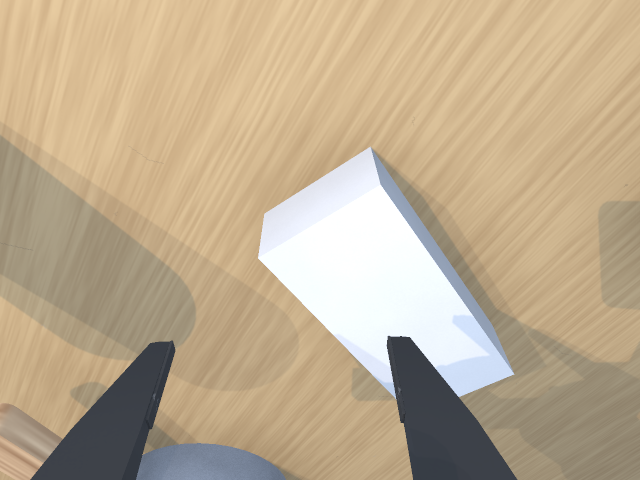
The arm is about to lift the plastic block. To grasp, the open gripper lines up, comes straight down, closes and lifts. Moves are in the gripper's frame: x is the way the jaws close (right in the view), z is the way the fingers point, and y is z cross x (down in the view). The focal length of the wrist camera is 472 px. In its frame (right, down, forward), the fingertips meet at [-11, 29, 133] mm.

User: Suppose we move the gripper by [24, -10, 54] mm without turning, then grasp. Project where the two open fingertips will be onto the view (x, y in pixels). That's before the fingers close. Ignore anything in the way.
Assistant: [270, 213] and [435, 209]

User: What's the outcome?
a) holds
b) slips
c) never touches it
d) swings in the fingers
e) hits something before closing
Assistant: b
